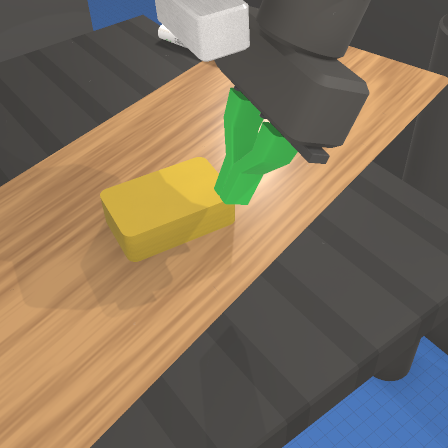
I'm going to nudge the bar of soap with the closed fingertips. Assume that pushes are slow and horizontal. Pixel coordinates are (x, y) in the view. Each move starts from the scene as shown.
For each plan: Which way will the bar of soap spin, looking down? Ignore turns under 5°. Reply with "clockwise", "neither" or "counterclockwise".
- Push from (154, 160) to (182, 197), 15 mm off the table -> clockwise
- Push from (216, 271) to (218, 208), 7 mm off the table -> counterclockwise
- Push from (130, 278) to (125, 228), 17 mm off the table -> clockwise
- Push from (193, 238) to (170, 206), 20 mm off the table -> neither
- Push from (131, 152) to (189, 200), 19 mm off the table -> clockwise
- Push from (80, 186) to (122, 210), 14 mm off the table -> counterclockwise
